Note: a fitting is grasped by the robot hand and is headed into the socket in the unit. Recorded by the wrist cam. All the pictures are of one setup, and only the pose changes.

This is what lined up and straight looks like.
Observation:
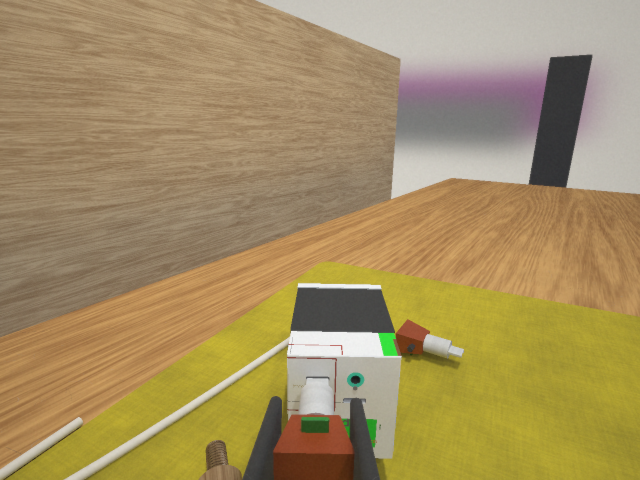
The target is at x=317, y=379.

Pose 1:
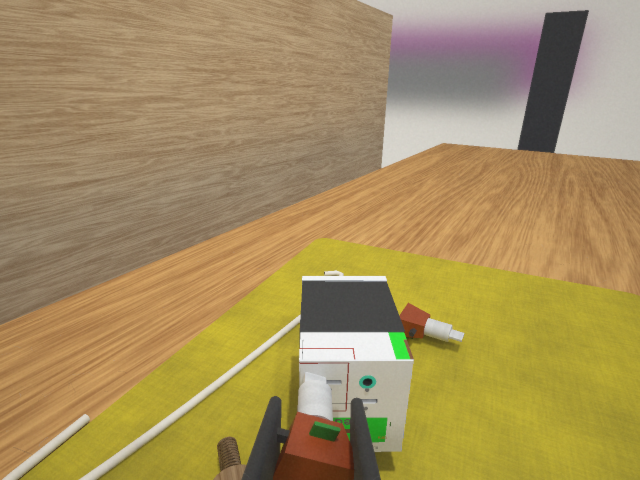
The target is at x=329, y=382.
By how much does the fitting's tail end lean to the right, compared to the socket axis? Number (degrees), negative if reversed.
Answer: 0
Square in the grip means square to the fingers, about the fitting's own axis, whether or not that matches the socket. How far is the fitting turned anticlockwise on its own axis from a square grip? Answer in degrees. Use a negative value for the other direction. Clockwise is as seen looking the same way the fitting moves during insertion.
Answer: -20

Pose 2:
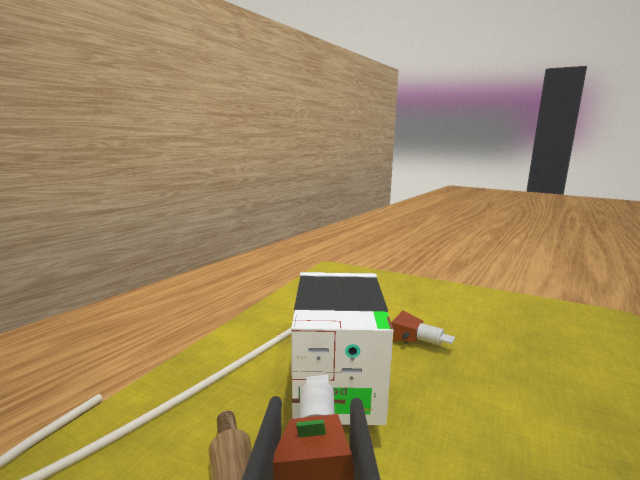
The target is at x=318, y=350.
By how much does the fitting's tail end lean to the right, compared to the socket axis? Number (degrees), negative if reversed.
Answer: 0
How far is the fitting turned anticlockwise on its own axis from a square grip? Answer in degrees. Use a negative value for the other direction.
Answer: 9

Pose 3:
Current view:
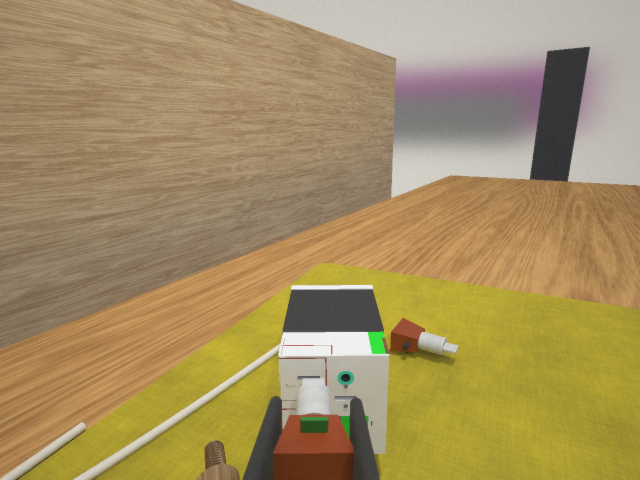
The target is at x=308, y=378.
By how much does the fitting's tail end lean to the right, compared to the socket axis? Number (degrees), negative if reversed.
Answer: 2
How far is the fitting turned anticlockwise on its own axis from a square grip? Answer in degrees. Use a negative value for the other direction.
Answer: 0

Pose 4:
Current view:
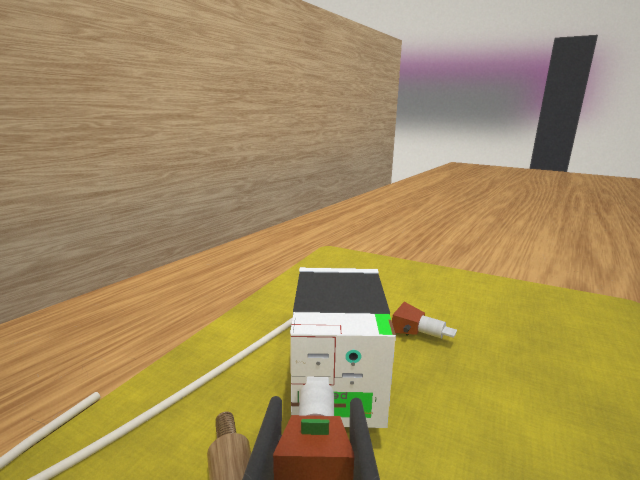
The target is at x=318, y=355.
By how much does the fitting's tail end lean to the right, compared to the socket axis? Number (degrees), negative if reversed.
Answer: 0
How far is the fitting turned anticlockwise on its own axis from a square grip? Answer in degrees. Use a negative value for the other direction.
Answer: 0

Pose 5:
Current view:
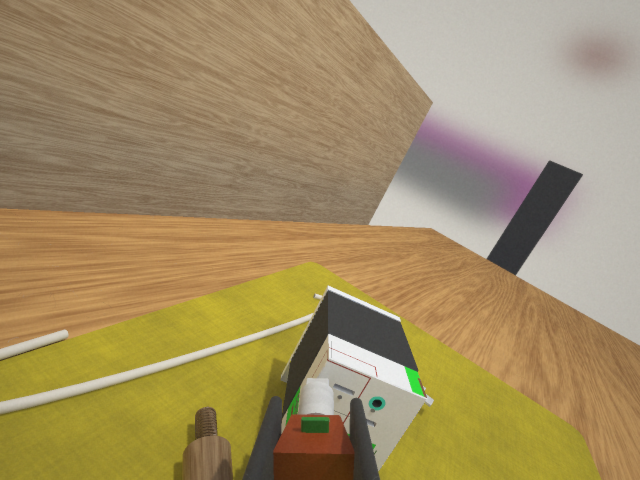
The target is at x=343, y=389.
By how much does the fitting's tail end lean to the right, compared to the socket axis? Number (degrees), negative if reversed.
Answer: 0
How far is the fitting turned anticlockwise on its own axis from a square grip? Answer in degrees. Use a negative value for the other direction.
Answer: 0

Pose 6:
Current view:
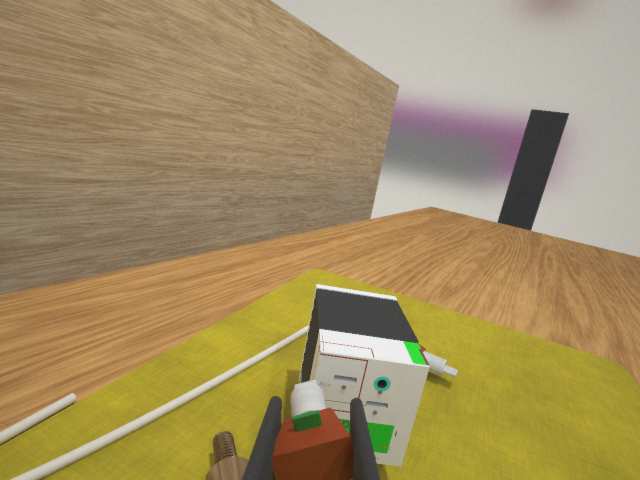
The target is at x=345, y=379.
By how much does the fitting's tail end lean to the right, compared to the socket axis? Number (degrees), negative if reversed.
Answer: 5
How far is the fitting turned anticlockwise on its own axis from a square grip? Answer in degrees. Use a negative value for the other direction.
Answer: 13

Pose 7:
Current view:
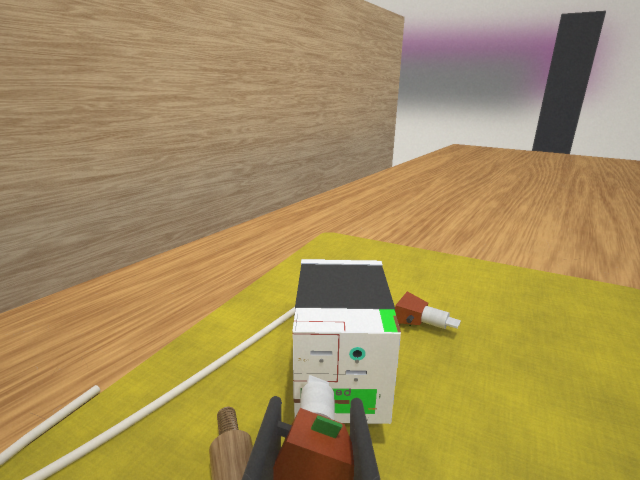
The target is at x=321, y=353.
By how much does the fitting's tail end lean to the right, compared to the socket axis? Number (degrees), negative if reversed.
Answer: 0
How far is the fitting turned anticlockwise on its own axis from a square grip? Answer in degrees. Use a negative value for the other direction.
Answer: -23
